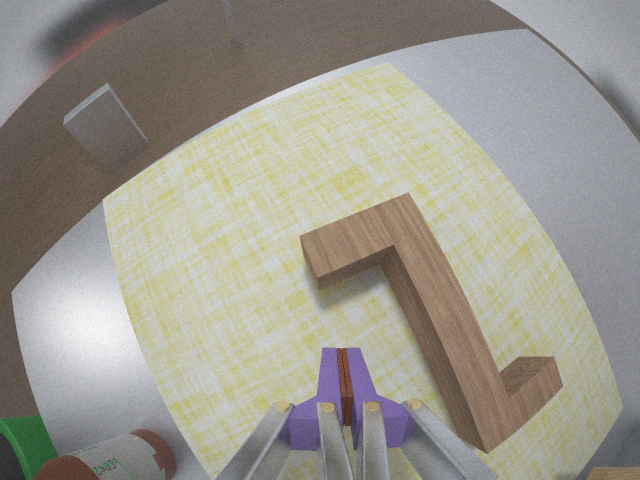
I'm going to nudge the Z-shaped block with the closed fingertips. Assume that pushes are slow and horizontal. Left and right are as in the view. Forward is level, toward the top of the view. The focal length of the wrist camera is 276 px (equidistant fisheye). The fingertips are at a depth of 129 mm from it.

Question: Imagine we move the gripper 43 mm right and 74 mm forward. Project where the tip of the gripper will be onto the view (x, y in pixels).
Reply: [412, 226]

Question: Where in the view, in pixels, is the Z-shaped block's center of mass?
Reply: [443, 328]

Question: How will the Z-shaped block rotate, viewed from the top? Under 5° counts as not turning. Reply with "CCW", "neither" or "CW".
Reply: CW
